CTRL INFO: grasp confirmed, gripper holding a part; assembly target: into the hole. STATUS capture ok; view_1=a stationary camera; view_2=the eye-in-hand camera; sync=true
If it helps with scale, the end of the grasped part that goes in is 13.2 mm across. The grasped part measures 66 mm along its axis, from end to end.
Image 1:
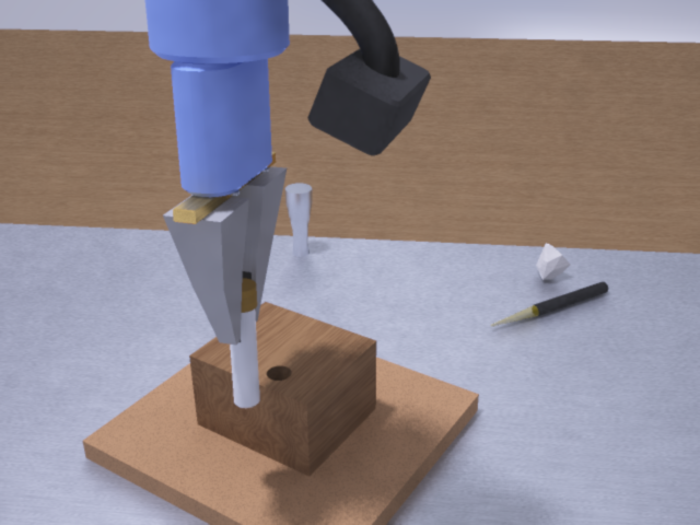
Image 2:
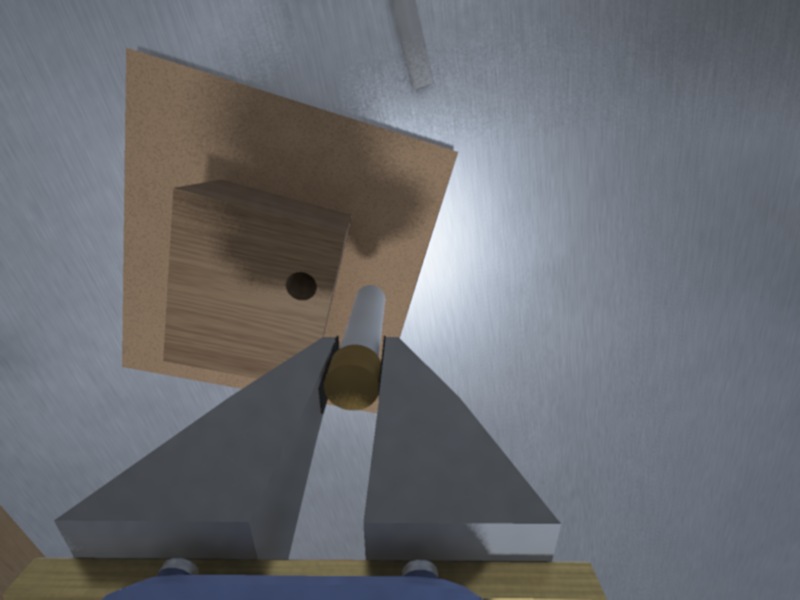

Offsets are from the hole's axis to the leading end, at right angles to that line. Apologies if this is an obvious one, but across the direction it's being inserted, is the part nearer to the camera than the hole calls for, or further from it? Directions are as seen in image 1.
nearer
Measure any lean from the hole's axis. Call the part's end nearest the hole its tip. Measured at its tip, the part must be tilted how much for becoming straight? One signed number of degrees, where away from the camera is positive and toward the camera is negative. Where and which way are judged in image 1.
+4.5°
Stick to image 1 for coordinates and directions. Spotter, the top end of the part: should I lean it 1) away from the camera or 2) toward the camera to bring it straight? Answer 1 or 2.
2
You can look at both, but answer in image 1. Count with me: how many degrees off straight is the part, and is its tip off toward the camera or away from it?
4.5 degrees, toward the camera.
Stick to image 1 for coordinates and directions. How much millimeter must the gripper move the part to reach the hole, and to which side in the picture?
17.7 mm to the right
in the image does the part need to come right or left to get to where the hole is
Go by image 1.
right
